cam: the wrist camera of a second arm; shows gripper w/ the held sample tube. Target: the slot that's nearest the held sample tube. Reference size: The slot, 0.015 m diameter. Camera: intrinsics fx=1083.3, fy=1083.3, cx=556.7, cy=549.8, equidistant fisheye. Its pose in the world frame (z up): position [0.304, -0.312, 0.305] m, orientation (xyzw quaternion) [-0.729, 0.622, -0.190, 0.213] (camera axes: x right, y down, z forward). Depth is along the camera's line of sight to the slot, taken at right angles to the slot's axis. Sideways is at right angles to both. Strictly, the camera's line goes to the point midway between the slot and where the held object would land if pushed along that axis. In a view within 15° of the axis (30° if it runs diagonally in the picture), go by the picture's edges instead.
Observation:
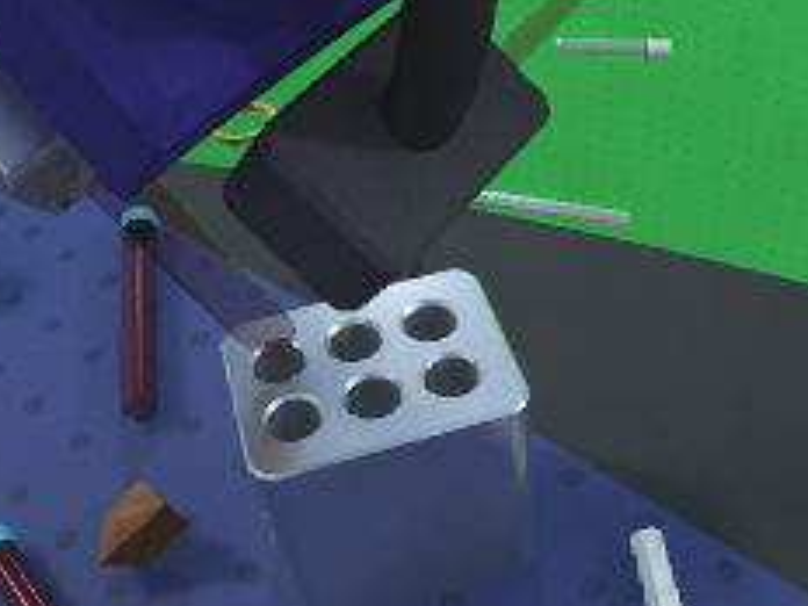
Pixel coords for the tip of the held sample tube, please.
(274, 340)
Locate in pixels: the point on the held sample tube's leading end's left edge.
(255, 351)
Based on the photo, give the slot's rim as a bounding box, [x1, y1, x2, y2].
[252, 341, 304, 380]
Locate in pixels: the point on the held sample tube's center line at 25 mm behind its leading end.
(226, 290)
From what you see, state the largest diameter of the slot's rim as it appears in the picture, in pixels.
53
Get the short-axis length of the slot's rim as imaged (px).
37
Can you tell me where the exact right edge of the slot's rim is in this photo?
(303, 353)
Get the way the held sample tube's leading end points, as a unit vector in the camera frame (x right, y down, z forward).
[0.31, 0.36, 0.88]
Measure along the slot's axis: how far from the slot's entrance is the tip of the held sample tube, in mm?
9 mm
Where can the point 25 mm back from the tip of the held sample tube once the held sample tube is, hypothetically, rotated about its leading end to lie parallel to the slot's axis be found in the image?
(257, 272)
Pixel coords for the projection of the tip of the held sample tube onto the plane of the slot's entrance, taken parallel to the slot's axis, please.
(280, 361)
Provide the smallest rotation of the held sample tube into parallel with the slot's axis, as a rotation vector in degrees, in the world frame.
[17, 13, 0]
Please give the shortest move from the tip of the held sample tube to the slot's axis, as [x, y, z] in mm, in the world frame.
[0.4, 0.8, 0.0]
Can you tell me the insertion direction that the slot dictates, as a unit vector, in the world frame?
[0.00, 0.00, -1.00]
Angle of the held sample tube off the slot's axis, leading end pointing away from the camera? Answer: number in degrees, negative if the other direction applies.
4
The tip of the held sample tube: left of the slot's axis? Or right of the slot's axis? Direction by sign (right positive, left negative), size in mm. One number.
1
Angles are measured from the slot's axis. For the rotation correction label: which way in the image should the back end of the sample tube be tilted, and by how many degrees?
Right, 21°
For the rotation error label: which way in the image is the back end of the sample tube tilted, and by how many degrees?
Left, 21°
